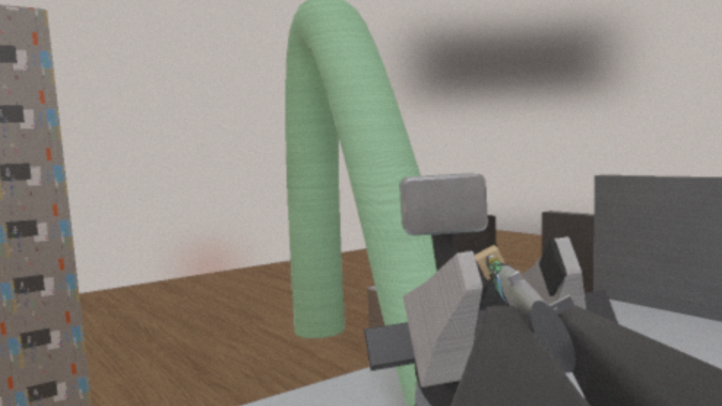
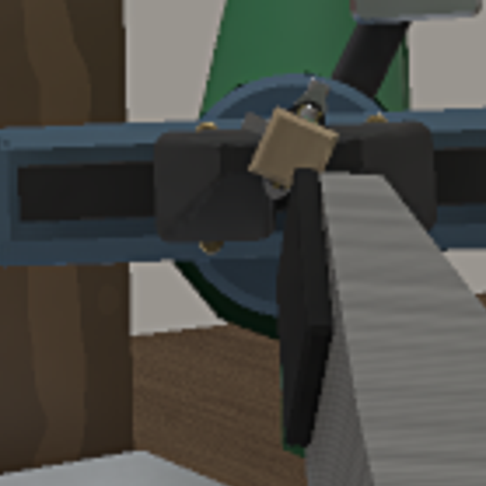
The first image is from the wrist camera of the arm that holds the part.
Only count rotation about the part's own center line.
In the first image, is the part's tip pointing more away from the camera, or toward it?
Away
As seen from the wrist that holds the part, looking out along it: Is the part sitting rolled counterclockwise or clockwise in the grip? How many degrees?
26° counterclockwise
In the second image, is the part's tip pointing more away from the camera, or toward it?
Toward
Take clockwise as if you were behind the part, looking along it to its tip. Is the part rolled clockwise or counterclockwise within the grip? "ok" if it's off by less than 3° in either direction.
Counterclockwise
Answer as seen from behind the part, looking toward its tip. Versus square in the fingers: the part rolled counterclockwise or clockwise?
Counterclockwise
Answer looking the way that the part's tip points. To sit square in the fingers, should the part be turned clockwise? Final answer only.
Yes
